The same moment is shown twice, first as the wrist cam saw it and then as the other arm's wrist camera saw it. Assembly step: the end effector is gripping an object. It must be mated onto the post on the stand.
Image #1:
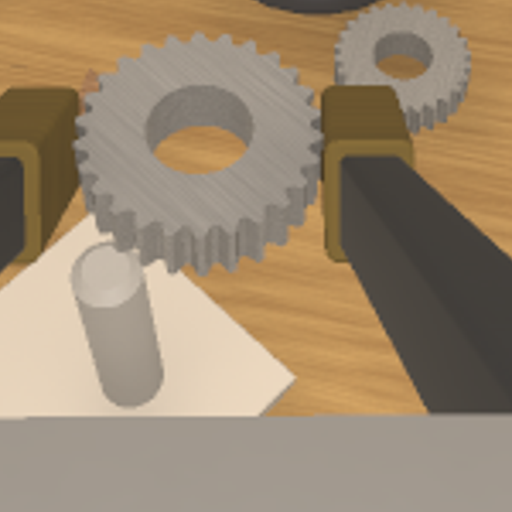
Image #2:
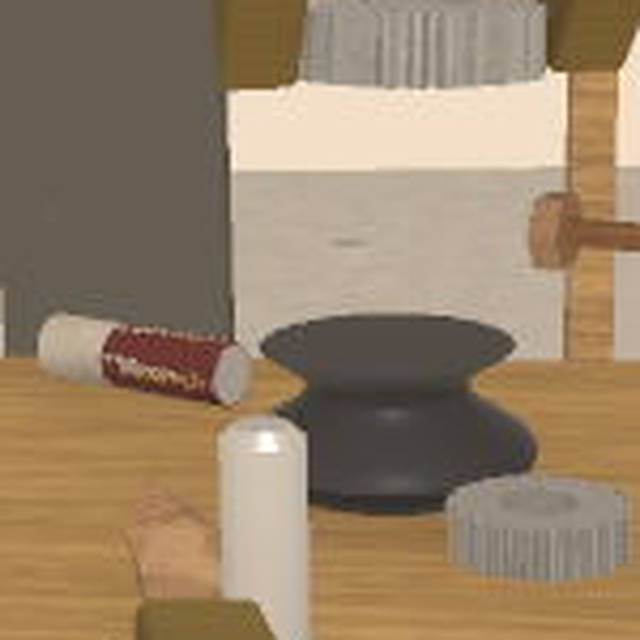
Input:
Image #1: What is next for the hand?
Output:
Tilt the object's top 2.5 deg left, pivoting on its bottom. Move the object 16.0 mm left and 15.1 mm away from the camera. Then push it straight on.
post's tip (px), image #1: [105, 268]
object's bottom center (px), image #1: [201, 168]
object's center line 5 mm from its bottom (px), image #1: [200, 146]
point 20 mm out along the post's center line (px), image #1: [89, 204]
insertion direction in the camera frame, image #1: [0.00, 0.68, 0.74]
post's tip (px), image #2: [261, 424]
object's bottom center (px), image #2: [416, 76]
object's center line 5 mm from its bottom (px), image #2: [417, 35]
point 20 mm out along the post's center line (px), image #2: [258, 280]
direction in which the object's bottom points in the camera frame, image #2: [0.02, 0.97, 0.22]
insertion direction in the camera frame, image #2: [0.06, 0.96, 0.26]
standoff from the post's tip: 47.5 mm
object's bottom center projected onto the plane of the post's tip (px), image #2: [418, 441]
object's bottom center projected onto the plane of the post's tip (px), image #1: [219, 330]
